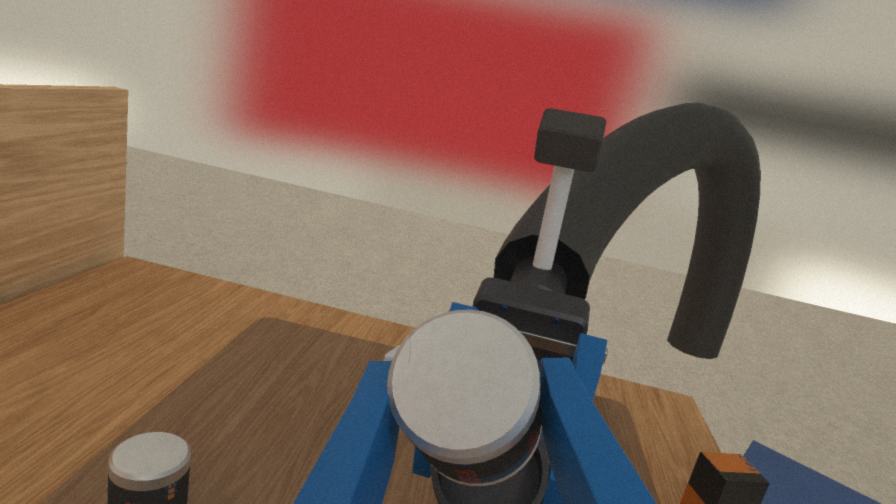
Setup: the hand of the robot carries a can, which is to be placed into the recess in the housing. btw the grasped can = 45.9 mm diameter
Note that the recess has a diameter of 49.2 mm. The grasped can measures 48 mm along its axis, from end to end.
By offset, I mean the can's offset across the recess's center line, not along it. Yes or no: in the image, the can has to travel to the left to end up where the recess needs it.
No

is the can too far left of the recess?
yes

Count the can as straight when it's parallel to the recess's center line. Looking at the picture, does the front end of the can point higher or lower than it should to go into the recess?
lower

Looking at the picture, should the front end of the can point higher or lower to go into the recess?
higher

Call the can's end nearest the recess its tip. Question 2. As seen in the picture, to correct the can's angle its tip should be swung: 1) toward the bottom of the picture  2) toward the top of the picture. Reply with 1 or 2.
2

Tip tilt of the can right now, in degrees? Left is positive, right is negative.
-5°

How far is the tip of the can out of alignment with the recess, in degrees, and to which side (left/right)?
5 degrees, right

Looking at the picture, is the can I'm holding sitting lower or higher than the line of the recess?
higher

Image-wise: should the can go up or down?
Down
